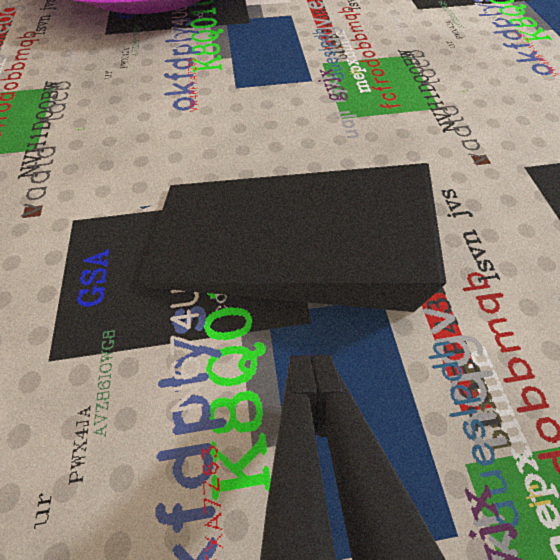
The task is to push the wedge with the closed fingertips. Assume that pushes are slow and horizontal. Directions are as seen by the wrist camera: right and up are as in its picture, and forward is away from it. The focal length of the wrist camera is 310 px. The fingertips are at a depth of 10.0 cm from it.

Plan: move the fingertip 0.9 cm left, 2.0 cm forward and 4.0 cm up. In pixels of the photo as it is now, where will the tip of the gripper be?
(281, 254)

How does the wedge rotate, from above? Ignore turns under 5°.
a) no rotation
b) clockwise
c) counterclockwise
b

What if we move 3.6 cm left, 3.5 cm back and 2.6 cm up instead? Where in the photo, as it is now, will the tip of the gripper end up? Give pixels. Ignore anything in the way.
(152, 304)
